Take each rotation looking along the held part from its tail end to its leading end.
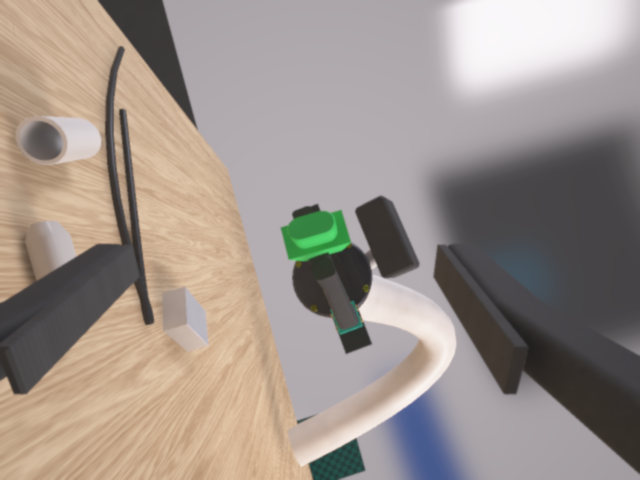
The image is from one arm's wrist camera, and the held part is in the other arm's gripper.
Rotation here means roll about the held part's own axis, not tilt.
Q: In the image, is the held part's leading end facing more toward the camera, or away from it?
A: Toward

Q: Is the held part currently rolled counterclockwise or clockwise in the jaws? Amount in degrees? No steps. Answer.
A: 5° counterclockwise
